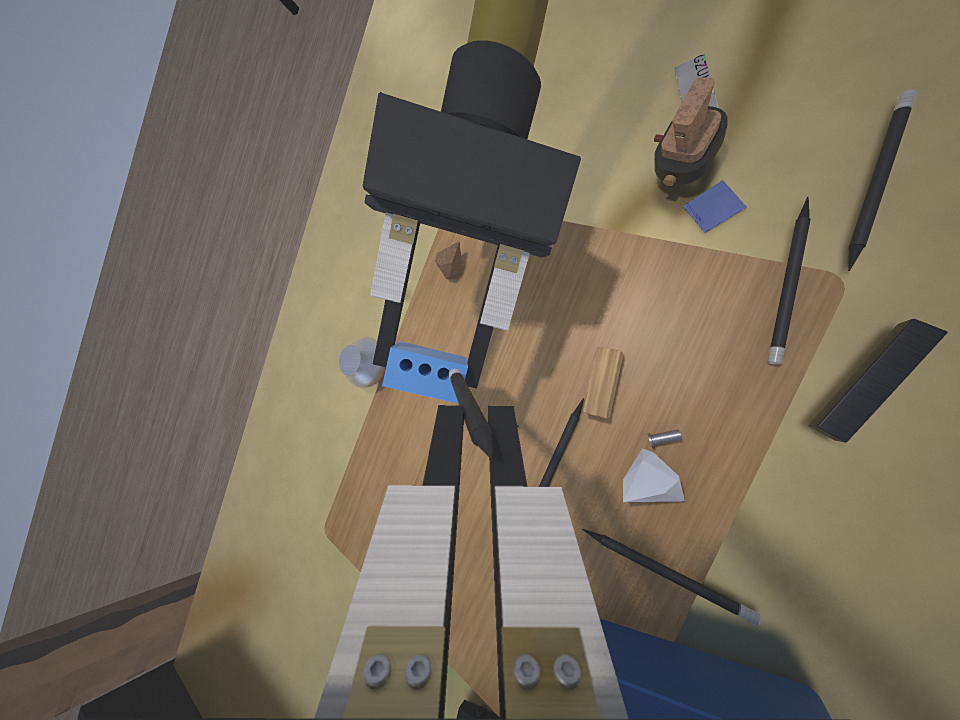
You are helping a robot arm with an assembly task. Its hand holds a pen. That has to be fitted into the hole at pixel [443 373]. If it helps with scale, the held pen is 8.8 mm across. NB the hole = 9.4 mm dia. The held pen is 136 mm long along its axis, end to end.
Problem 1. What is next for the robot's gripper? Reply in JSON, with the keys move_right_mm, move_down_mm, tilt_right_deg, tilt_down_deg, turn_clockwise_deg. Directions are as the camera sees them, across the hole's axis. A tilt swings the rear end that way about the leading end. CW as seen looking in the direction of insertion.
{"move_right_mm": -8.3, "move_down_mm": 0.9, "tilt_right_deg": -5, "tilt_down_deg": -1, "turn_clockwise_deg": 0}
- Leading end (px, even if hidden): (454,374)
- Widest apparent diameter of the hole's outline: 13 px
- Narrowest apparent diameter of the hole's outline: 12 px
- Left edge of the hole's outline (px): (437,374)
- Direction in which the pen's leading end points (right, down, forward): [-0.16, -0.17, 0.97]
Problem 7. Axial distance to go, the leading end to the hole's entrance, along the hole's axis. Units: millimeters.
Can't tell exactly when looking along the axis: roughly 0 to 20 mm. A side view would help.
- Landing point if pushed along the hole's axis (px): (454,372)
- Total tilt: 5°
